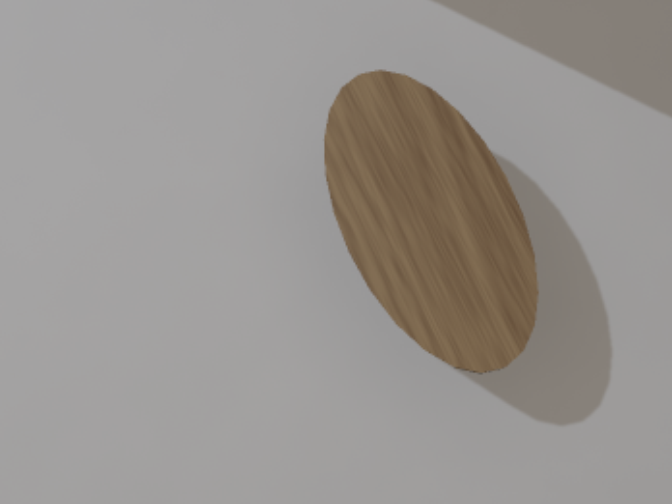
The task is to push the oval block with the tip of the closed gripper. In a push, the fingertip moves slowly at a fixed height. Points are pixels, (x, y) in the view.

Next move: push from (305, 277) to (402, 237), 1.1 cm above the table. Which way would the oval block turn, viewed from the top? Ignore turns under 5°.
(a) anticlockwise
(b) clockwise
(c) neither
c
